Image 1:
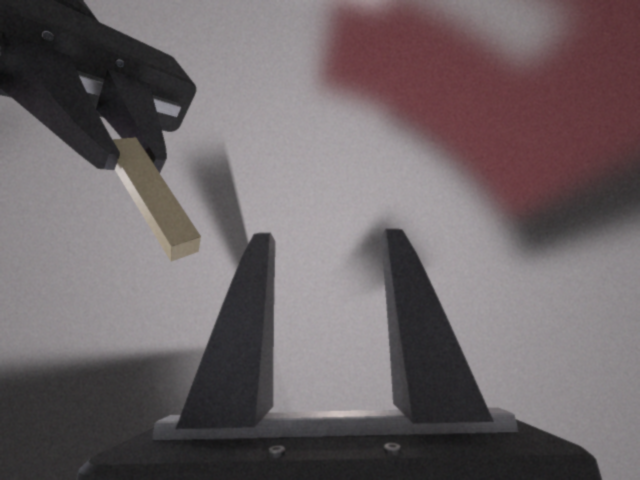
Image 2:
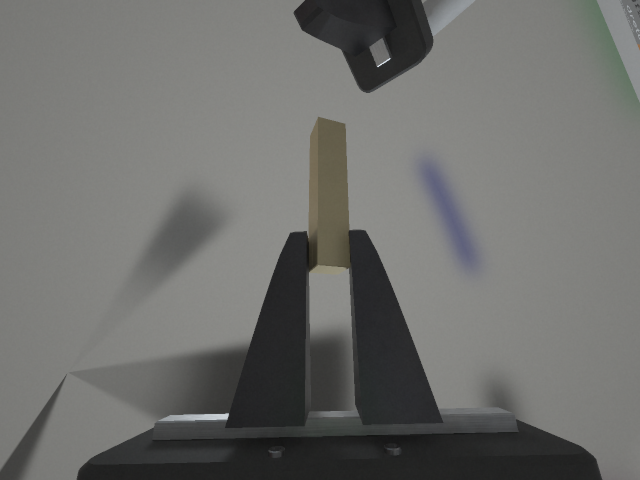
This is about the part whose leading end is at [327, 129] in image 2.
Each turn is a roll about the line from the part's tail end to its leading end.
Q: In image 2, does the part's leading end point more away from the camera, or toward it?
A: away

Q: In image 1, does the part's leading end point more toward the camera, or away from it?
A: toward

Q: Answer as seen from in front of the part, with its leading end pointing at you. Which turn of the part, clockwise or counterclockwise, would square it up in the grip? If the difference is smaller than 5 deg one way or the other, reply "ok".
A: clockwise
